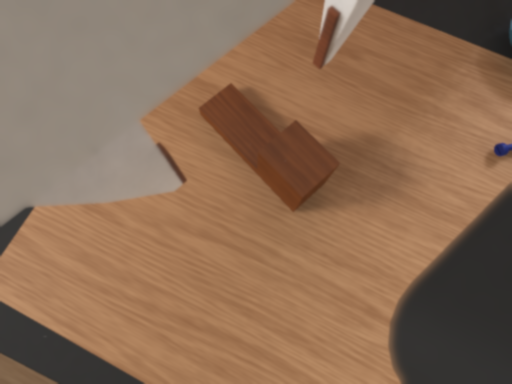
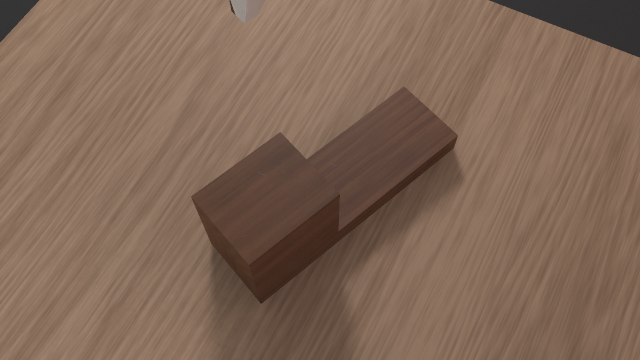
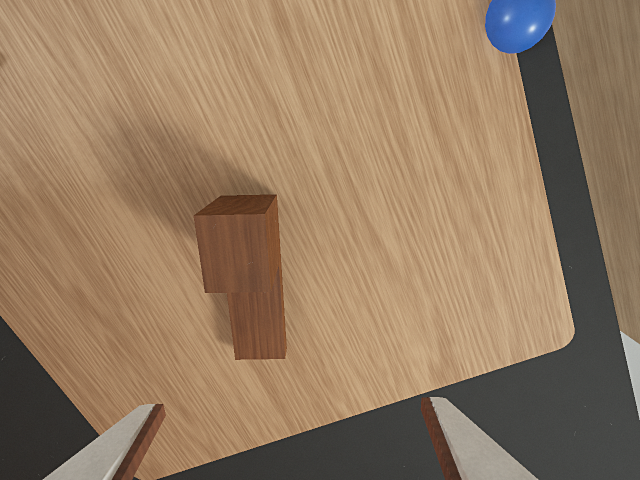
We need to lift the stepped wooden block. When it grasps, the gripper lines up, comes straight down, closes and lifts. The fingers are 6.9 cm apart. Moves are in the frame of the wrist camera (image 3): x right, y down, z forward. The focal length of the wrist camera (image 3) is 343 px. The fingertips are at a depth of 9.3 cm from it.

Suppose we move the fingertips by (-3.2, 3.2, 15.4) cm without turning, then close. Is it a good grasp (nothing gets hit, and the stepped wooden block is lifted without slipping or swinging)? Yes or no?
No

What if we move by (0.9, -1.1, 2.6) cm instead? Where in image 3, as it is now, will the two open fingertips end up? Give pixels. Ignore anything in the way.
(224, 341) and (424, 335)
